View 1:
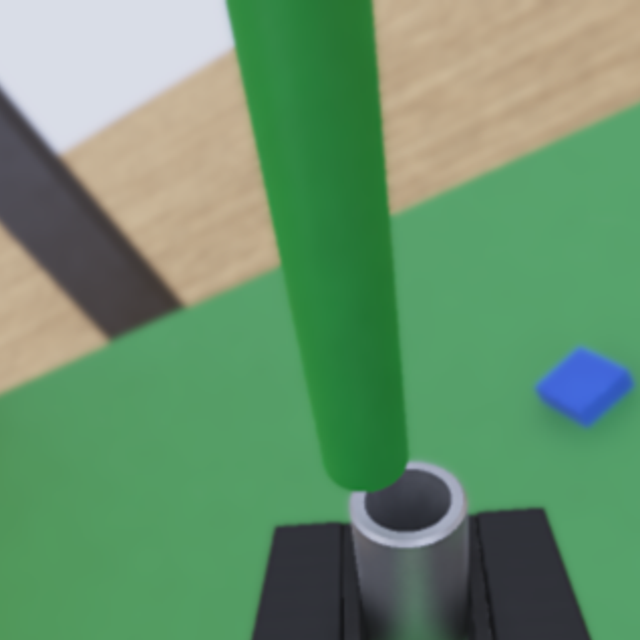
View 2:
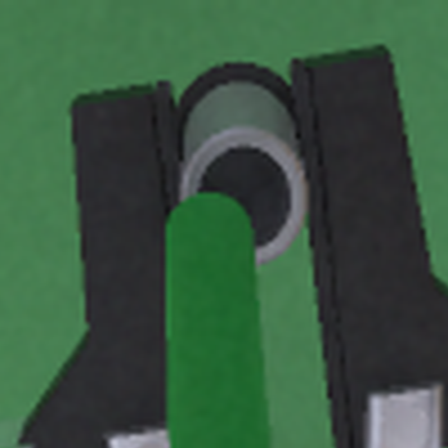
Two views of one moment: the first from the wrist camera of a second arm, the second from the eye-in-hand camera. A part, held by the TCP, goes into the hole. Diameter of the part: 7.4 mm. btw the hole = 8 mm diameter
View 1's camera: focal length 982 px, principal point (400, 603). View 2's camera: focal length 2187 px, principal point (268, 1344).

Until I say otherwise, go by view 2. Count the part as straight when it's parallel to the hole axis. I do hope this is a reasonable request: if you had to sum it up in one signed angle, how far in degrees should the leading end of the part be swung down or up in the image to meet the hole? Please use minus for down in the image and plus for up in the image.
-11°
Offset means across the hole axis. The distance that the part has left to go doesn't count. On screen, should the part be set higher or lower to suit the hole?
higher
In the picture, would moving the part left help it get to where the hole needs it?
No
